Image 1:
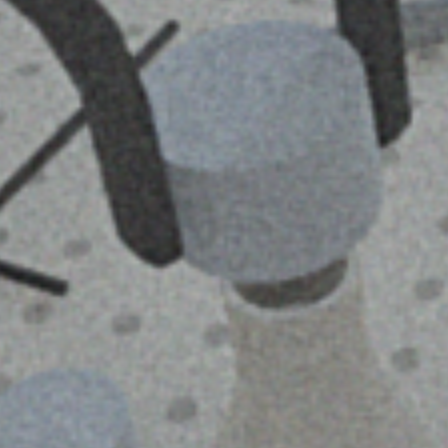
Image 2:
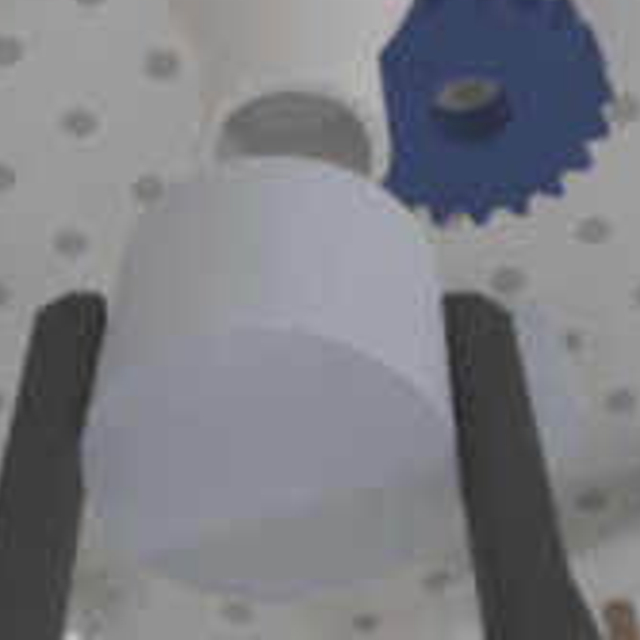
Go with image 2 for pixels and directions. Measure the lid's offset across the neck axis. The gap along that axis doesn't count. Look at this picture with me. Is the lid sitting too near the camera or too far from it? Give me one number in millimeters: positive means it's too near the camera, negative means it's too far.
-1.6 mm
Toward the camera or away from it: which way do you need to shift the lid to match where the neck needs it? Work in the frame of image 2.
Toward
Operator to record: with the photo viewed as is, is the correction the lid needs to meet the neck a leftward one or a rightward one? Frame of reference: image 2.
Rightward
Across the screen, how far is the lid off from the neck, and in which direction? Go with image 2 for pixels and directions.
1.0 mm to the left
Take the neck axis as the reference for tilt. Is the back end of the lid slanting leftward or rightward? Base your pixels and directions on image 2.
It slants leftward.
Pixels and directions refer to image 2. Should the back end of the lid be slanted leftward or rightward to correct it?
It should be slanted rightward.
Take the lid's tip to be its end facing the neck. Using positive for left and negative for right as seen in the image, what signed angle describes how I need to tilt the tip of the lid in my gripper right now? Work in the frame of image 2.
3°
